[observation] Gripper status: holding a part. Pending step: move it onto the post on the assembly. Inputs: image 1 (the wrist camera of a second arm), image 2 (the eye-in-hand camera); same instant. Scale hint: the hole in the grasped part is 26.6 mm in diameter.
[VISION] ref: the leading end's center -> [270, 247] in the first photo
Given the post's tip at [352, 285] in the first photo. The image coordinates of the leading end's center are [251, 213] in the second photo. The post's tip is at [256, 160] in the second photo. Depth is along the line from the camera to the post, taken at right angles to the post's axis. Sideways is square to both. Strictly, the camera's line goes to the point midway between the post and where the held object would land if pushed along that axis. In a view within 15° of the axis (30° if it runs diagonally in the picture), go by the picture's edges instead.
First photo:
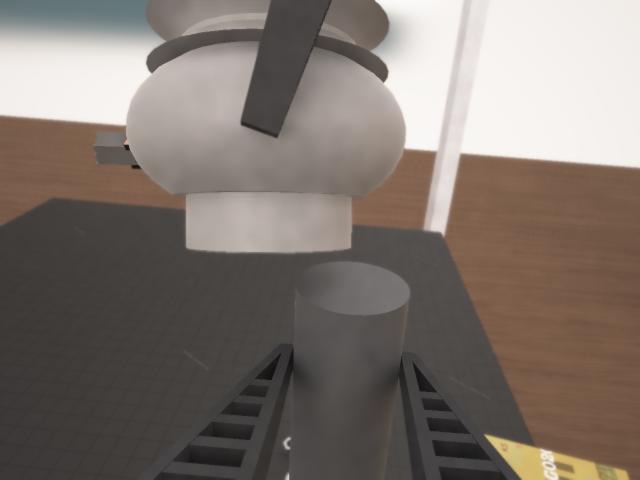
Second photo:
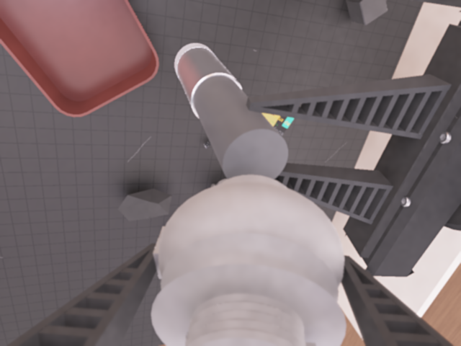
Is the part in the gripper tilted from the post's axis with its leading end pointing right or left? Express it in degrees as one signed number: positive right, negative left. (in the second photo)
18
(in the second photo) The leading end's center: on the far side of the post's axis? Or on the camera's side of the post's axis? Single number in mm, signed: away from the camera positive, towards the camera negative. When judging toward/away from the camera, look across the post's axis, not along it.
15.1
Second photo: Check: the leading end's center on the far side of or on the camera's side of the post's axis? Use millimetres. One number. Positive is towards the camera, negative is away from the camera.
-15.1
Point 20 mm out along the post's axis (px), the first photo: [360, 199]
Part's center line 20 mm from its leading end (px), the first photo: [270, 155]
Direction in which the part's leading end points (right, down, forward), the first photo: [-0.01, 1.00, 0.04]
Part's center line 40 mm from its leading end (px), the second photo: [247, 307]
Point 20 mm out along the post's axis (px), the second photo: [276, 192]
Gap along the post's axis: 7.6 mm
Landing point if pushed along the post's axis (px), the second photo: [245, 200]
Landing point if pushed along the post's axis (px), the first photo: [269, 278]
